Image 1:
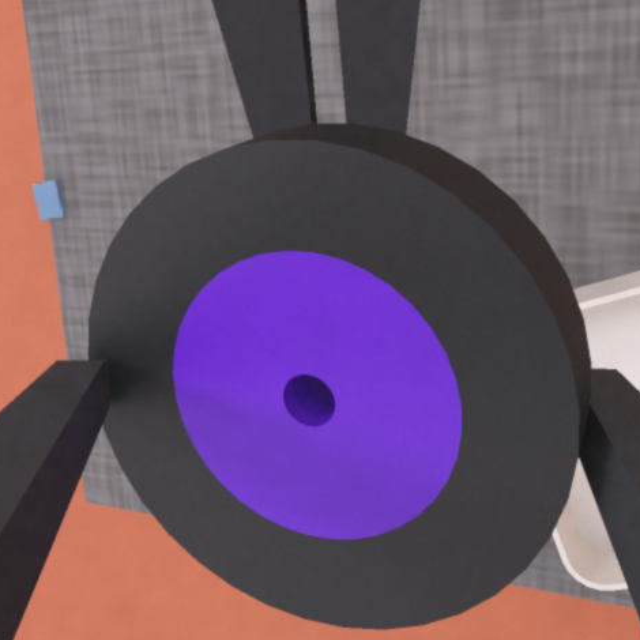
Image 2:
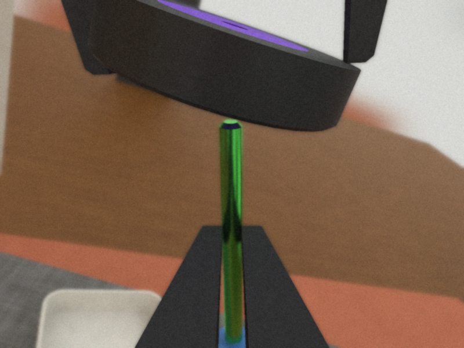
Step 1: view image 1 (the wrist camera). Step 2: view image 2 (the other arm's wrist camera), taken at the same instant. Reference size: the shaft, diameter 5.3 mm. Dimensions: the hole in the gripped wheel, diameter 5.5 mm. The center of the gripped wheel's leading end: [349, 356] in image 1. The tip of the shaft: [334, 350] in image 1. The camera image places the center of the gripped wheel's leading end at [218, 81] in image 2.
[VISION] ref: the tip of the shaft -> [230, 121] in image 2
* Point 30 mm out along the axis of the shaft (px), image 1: [315, 484]
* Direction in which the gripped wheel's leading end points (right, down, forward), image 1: [0.36, -0.27, 0.90]
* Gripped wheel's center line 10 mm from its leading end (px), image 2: [233, 31]
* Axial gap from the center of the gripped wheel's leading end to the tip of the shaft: 9.3 mm
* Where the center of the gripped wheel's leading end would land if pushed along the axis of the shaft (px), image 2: [219, 125]
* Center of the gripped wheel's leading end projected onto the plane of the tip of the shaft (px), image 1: [352, 325]

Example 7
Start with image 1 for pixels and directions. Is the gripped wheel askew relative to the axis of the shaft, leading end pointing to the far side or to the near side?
Near side

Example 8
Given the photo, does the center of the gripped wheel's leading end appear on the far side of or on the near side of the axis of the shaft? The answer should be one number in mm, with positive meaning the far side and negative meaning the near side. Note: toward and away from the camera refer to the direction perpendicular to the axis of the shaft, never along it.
-3.4

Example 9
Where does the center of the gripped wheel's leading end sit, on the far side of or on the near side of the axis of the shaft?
Near side

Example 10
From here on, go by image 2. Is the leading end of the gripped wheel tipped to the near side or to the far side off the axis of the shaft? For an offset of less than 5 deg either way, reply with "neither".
neither
